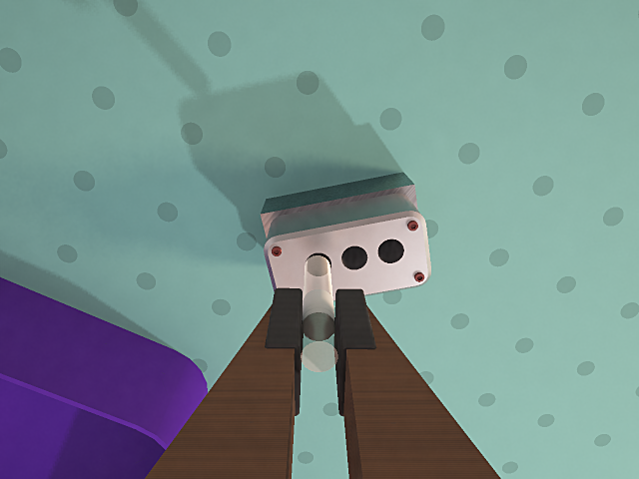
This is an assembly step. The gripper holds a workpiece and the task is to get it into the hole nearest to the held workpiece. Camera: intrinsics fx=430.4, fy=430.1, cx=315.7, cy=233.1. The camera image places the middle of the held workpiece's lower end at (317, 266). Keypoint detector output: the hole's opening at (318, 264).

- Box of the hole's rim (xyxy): [305, 252, 331, 276]
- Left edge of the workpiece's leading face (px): (305, 266)
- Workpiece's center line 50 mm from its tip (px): (319, 348)
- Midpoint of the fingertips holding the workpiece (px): (318, 319)
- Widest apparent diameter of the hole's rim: 26 px
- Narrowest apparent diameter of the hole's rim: 24 px
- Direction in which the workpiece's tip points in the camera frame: [-0.01, -0.35, 0.94]
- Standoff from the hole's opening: 10.9 mm
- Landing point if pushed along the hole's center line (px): (317, 254)

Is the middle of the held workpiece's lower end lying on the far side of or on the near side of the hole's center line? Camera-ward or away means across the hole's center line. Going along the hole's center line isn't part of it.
Near side
